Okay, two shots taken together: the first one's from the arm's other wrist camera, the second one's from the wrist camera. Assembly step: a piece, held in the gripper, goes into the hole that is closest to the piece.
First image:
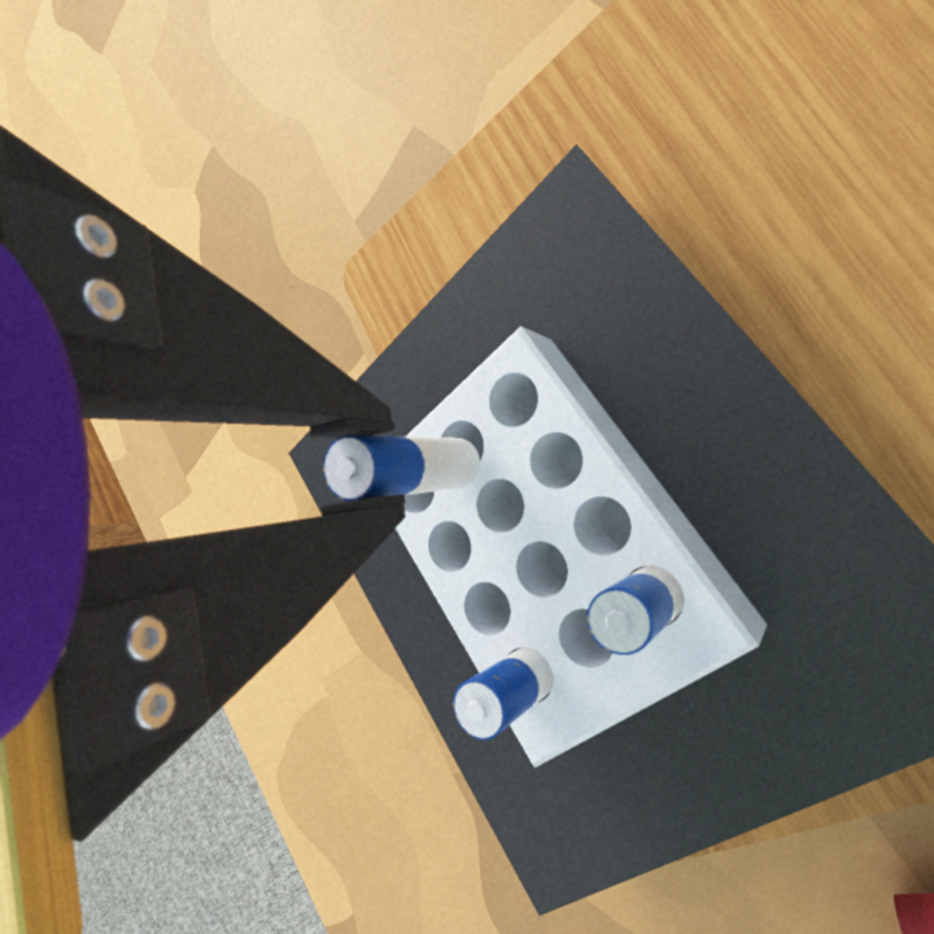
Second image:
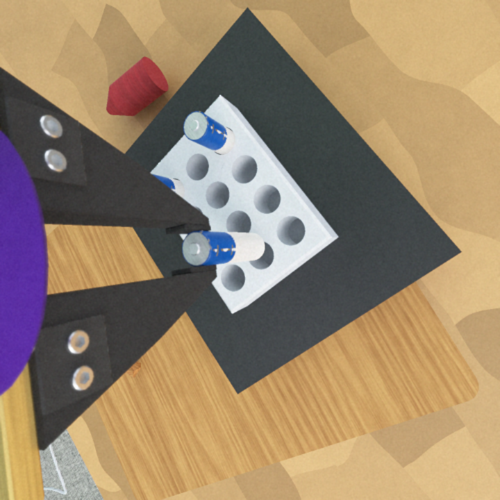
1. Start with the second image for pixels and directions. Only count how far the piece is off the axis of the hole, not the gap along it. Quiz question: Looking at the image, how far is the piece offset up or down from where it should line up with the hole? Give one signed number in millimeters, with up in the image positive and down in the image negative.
+5.2 mm
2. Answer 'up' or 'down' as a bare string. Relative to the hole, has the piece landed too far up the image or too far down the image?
up
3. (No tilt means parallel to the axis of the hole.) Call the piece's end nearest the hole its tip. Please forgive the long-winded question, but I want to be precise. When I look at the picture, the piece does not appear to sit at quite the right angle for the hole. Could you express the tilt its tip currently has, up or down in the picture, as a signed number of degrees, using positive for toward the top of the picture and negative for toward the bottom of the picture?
-2°
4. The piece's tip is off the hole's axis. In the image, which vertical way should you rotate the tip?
Up
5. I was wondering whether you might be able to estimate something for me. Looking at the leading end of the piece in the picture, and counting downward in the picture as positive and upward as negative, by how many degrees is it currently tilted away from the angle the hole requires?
+2°
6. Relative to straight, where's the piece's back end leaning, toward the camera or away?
It's leaning away from the camera.
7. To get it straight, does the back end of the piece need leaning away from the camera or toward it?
Toward the camera
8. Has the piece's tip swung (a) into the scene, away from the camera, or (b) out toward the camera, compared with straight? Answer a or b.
b
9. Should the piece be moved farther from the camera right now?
No
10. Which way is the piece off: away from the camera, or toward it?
away
